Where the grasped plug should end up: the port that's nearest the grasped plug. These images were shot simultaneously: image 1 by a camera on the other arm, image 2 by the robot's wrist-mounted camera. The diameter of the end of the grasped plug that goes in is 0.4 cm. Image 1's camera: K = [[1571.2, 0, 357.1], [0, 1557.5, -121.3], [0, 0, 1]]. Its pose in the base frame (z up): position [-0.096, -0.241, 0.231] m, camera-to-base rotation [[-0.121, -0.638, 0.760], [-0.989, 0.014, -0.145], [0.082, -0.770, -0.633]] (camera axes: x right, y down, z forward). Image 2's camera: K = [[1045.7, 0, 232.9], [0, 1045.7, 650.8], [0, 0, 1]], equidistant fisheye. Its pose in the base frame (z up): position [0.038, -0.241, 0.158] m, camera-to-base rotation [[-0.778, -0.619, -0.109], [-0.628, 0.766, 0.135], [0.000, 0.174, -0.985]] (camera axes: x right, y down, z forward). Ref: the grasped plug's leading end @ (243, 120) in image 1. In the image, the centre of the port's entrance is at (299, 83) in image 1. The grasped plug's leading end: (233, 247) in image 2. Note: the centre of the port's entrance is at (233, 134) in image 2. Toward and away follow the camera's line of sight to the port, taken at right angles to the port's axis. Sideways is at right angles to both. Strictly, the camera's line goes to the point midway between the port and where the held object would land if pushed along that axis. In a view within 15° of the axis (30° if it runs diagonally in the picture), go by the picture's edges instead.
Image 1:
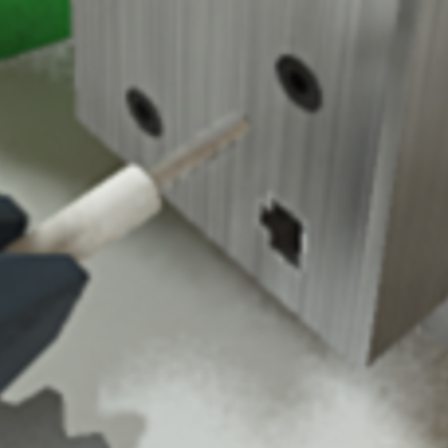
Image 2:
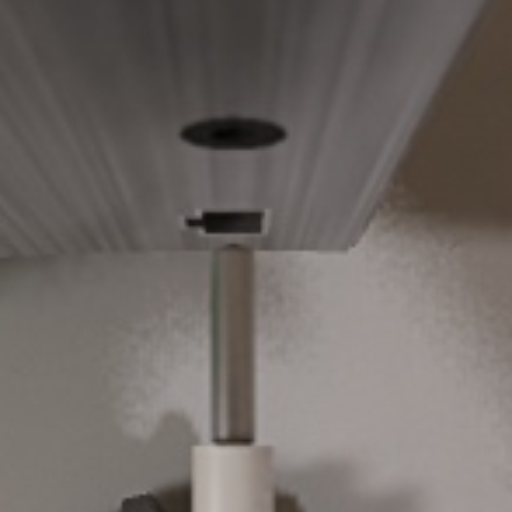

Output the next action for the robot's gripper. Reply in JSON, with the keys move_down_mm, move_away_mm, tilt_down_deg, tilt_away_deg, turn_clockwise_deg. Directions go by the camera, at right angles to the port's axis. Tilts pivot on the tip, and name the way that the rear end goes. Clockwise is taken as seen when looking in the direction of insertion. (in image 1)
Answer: {"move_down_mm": 0.0, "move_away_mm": 0.0, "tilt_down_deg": 0, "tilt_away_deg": 0, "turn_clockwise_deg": 0}
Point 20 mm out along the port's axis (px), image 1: (193, 154)
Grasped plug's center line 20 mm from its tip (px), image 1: (131, 196)
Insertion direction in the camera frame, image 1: [0.69, -0.41, 0.59]
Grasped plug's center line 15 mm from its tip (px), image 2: (233, 412)
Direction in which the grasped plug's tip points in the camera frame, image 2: [0.00, -0.98, -0.17]
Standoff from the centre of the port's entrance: 10.9 mm
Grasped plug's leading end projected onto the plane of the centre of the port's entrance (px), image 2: (233, 134)
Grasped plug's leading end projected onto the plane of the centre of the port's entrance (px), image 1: (299, 83)
